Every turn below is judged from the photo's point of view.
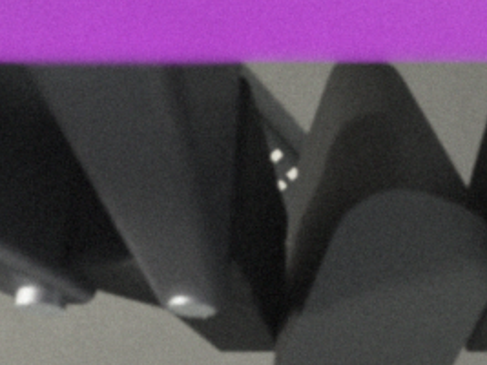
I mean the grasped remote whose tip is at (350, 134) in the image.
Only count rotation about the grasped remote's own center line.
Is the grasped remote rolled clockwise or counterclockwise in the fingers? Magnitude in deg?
Clockwise, 22°
